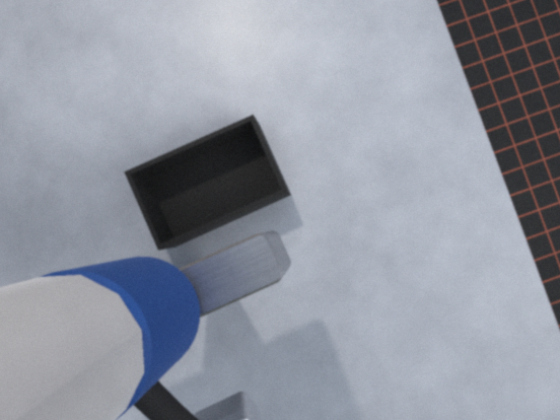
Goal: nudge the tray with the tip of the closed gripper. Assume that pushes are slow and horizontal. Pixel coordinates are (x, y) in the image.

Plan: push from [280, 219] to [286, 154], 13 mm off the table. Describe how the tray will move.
It slides, and turns counterclockwise by about 30° (seen from above).
